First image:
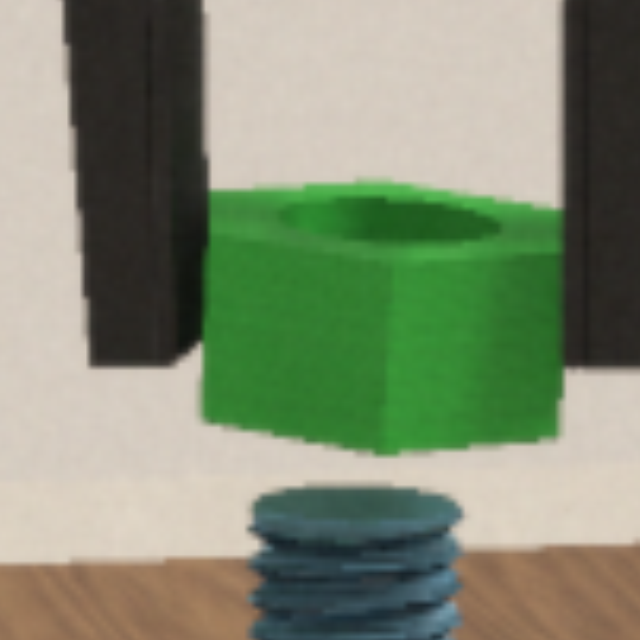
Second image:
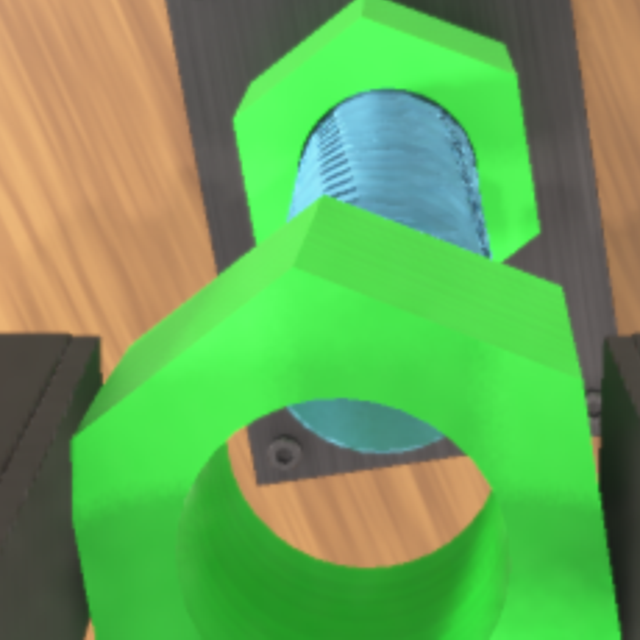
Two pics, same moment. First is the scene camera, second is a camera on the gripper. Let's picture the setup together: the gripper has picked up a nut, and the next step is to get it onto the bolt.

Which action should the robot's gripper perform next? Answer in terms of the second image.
Tilt the nut's rear end 3° right and 3° away from the camera, pivoting on its leading end. Move the nut 1.4 mm right and 4.1 mm towards the camera. Then guide it straight on.
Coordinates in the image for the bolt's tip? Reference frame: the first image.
(356, 502)
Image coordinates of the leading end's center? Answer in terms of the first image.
(377, 407)
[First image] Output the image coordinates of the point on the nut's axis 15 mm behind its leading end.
(385, 270)
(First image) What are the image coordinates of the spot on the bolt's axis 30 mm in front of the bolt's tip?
(361, 223)
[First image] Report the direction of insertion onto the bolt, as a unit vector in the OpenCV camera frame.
[-0.01, 0.95, 0.31]
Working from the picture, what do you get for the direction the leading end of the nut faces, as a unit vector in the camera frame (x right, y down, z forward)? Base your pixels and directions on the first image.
[-0.05, 0.93, 0.37]
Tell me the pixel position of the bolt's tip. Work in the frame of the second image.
(382, 344)
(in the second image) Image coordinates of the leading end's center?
(363, 435)
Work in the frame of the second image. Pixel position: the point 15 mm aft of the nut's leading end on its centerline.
(348, 522)
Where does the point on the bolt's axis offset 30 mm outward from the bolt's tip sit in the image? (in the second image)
(376, 523)
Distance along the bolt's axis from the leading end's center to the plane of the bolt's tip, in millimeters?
9.7 mm
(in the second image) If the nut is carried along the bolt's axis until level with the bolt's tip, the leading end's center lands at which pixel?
(366, 384)
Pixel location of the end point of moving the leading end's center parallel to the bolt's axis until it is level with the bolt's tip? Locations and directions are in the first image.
(375, 496)
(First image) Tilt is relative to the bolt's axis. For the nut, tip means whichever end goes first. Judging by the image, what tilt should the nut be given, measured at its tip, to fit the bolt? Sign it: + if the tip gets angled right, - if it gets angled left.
2°
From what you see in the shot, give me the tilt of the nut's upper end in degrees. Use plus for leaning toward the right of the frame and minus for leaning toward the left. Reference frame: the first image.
2°
